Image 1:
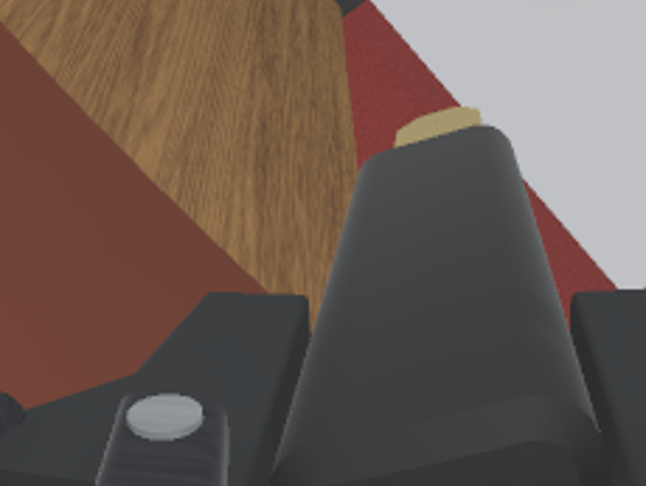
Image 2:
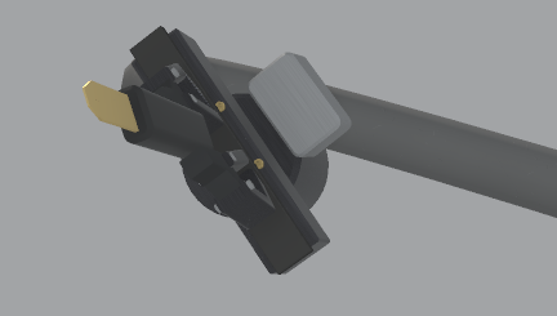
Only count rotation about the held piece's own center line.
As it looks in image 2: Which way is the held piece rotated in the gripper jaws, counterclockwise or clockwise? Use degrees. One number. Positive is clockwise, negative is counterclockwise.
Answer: 16
